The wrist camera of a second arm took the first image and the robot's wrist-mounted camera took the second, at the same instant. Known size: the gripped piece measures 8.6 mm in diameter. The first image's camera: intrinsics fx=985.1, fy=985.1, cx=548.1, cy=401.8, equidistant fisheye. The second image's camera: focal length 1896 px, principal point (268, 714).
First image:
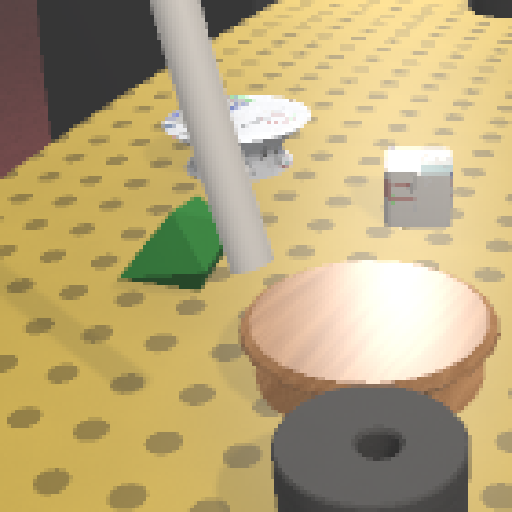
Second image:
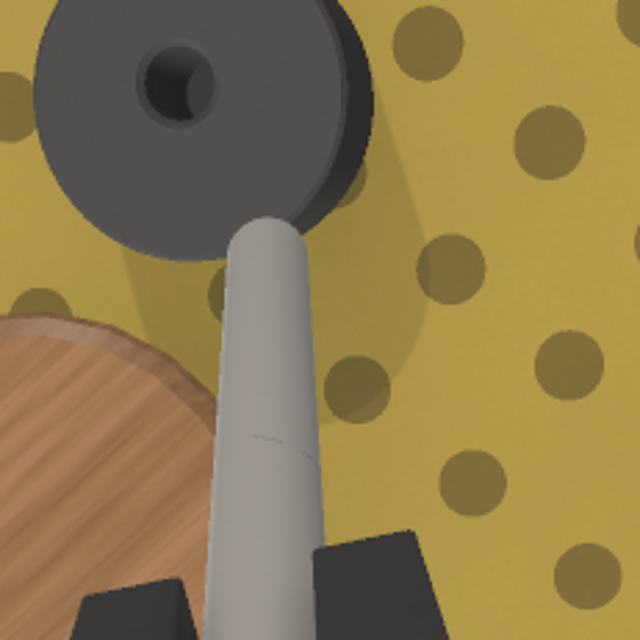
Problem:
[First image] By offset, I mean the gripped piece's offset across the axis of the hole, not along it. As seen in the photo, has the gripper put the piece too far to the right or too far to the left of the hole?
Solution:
It has put it too far to the left.
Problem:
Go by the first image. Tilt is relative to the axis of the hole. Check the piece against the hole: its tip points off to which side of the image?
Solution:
Right
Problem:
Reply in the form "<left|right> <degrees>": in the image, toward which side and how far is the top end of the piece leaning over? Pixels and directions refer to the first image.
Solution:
left 14
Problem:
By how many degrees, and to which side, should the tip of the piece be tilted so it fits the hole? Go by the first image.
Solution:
14° to the left
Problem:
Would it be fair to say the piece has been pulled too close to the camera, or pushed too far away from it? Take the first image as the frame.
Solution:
pushed
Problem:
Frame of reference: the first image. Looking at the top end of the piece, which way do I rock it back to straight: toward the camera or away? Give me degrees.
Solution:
Toward the camera, 11°
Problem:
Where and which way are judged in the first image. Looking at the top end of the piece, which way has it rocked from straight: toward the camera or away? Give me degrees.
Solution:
Away from the camera, 11°
